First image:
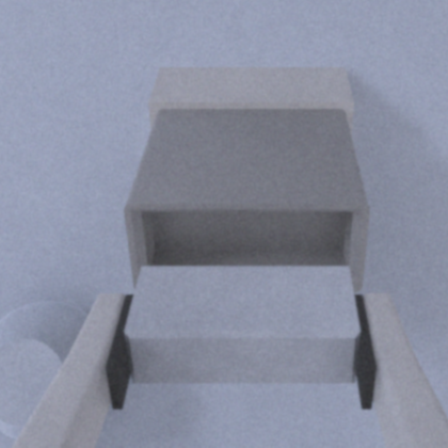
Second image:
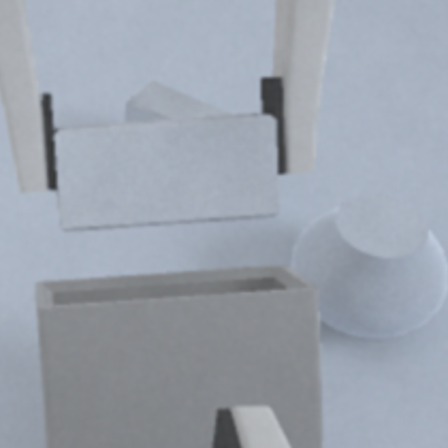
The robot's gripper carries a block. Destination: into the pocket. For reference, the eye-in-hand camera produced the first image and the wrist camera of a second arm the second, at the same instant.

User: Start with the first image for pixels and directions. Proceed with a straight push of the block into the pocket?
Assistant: Yes. It's lined up and straight, so slide it straight in.
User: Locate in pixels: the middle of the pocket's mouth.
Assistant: (247, 250)
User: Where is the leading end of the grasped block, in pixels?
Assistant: (245, 288)
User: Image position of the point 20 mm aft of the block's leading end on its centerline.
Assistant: (243, 356)
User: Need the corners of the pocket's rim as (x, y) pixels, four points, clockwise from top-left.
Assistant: (139, 216), (353, 216), (348, 281), (147, 281)
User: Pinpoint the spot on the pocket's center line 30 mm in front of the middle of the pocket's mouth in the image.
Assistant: (243, 341)
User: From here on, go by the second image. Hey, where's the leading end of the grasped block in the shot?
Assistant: (165, 220)
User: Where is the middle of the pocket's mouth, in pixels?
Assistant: (168, 285)
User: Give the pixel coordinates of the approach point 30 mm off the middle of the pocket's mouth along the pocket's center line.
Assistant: (161, 146)
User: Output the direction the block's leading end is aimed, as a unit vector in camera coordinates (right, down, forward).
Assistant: [0.07, 0.99, 0.13]
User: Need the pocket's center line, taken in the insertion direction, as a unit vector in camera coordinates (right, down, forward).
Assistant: [0.07, 0.99, 0.13]
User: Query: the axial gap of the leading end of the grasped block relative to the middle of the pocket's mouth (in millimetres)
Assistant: 14.1 mm
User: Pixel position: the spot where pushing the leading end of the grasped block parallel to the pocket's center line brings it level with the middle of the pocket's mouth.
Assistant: (168, 285)
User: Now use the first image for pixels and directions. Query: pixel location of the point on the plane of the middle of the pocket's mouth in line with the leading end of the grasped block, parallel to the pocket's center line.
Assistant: (247, 250)
